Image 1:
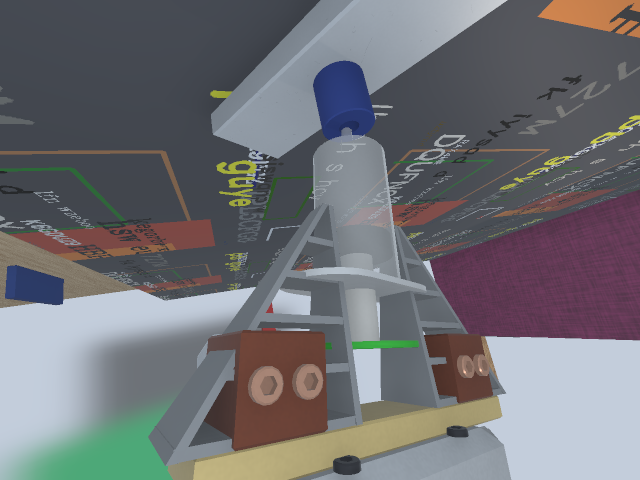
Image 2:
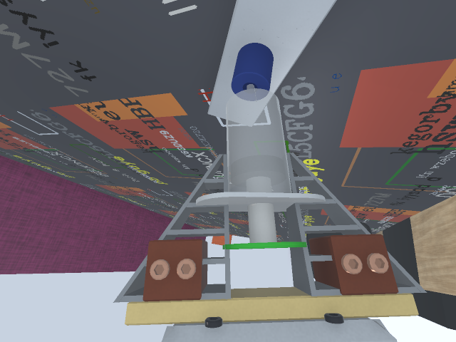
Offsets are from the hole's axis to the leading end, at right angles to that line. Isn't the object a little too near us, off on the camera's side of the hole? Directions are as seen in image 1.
No

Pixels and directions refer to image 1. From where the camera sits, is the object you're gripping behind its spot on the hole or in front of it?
Behind

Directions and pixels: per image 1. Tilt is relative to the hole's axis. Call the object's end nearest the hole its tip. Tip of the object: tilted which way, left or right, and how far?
7.1° to the right

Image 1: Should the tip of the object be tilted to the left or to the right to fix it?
The tip should be tilted to the left.

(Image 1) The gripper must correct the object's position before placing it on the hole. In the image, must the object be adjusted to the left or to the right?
To the right

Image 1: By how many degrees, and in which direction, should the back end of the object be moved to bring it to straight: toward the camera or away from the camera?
9.1°, away from the camera

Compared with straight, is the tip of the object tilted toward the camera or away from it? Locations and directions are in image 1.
The tip is tilted 9.1° away from the camera.

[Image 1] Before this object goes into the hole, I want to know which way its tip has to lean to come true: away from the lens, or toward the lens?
Toward the lens
